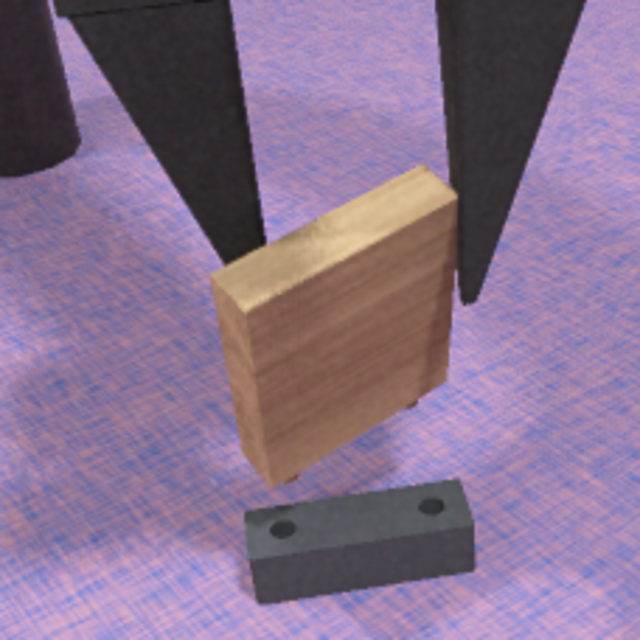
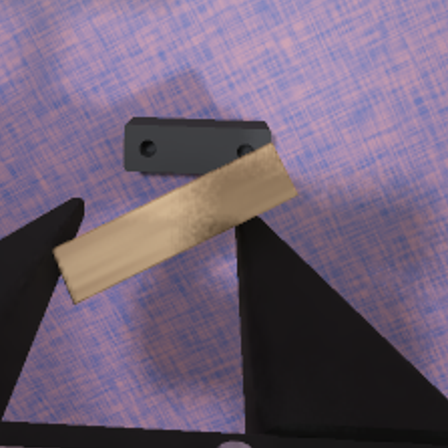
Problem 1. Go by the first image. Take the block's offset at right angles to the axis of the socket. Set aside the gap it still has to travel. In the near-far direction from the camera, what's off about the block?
It's too far from the camera.

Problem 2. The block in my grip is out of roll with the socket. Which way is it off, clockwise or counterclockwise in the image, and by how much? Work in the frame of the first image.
Counterclockwise, by 28°.

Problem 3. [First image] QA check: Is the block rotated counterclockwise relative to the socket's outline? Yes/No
Yes

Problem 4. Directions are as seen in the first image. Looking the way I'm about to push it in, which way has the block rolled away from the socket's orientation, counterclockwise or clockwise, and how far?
Counterclockwise, 28°.

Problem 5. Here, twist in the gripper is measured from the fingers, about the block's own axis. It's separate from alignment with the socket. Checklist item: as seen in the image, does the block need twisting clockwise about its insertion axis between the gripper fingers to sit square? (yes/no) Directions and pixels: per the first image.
Yes

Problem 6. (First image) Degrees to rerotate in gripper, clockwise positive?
+28°

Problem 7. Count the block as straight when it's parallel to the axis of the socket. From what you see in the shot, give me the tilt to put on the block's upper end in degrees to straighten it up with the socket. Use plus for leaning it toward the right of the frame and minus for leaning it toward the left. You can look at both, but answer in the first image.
-2°

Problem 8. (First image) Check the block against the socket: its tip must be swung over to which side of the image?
Right

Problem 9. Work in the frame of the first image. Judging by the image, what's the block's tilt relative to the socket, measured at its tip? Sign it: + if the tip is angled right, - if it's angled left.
-2°

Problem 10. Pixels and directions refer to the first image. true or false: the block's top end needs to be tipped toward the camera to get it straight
false

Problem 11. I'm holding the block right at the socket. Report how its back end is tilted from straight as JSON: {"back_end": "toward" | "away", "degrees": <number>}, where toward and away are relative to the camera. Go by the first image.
{"back_end": "toward", "degrees": 17}
